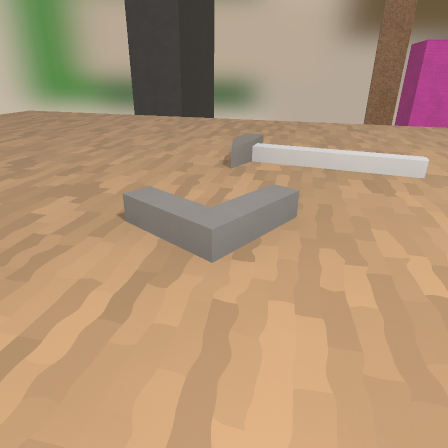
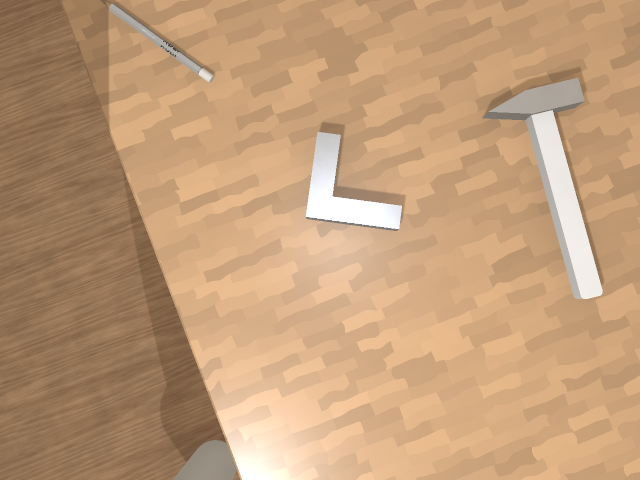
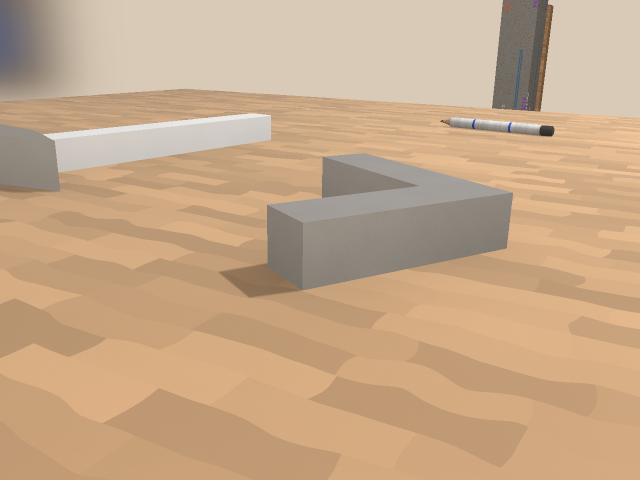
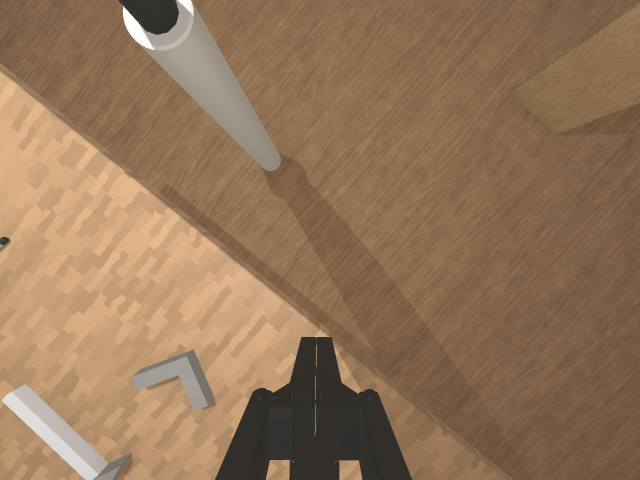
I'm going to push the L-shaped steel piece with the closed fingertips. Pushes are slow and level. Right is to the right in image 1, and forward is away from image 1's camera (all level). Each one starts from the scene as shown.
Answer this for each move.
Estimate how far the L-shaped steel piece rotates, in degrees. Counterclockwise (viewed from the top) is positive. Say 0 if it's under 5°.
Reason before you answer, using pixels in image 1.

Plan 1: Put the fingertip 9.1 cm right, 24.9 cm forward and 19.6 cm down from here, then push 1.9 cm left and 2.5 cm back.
Center of mass: (214, 216)
Path: (186, 194) to (151, 207)
Looking along the push, its line passes 3.3 cm right of the center of mass.
Pushing on the right turns it counterclockwise.
Answer: 26

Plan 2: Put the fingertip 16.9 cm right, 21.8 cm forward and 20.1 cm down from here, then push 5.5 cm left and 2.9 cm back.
Center of mass: (214, 216)
Path: (310, 221) to (217, 241)
Looking along the push, its line passes 2.9 cm left of the center of mass.
Pushing on the left turns it clockwise.
Answer: -9

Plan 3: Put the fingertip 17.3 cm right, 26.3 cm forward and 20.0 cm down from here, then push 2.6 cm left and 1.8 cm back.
Center of mass: (214, 216)
Path: (302, 195) to (269, 203)
The line of the push goes through the center of mass.
That leaves almost no lever to turn it.
Answer: 0
